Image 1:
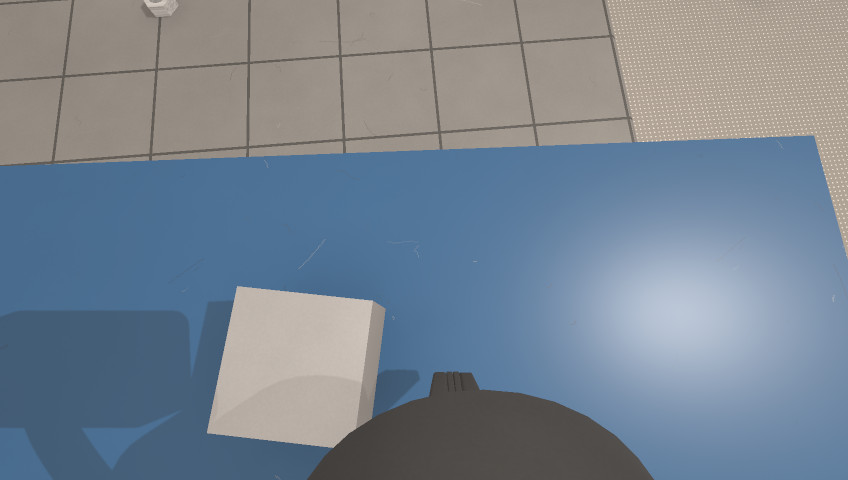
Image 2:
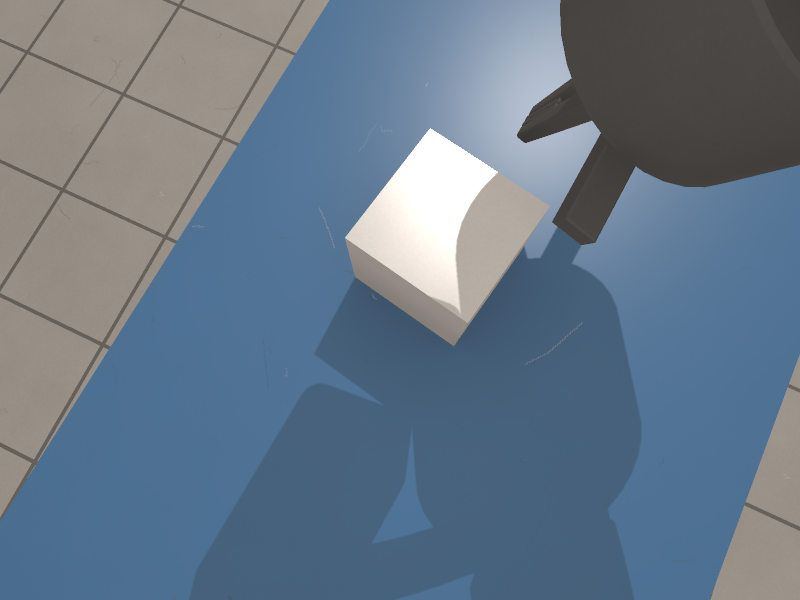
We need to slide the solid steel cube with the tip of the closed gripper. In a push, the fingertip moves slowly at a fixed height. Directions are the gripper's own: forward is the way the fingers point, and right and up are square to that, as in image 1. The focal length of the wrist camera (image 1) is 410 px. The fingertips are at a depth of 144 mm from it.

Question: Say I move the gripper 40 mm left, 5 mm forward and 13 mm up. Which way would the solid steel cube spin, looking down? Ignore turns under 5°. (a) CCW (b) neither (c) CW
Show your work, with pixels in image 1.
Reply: The push goes from (452, 377) to (341, 334).
In image 1, it goes mostly left.
The center of mass is at (311, 360). Projected to the push's height, it's at (307, 361).
The push's line passes above the center of mass.
Pushing left, above the center of mass, turns it counterclockwise.
Answer: a
